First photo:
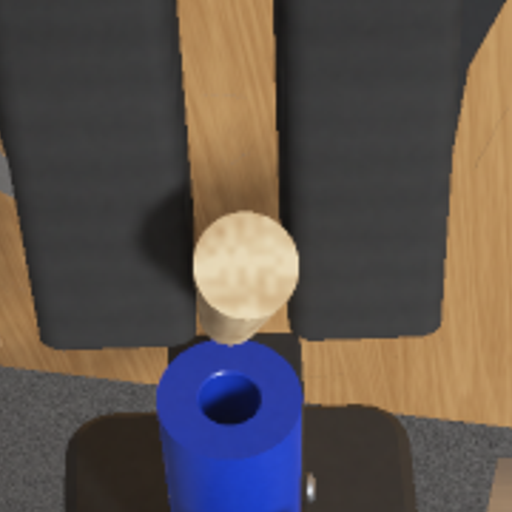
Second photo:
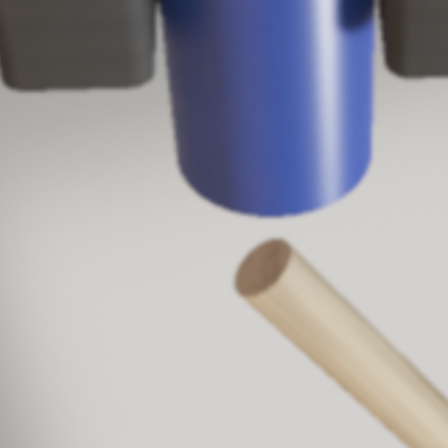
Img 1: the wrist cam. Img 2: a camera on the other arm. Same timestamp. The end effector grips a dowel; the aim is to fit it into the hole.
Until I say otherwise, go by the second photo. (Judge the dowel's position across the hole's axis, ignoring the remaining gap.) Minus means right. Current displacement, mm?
1.4 mm

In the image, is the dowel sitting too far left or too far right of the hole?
Left
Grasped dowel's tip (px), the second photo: (262, 267)
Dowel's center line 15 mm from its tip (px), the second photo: (364, 363)
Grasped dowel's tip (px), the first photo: (229, 313)
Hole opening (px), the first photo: (229, 397)

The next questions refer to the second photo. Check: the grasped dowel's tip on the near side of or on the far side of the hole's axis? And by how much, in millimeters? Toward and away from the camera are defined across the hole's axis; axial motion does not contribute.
Near side, 0.4 mm
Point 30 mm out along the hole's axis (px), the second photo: (286, 401)
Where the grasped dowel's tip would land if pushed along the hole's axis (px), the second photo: (255, 154)
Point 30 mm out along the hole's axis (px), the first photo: (218, 198)
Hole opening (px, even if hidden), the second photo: (274, 150)
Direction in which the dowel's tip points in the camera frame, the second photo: [-0.56, -0.53, -0.64]
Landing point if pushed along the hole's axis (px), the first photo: (233, 385)
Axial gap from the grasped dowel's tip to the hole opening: 12.1 mm

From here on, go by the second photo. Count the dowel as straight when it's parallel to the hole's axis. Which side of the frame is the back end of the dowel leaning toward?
Right
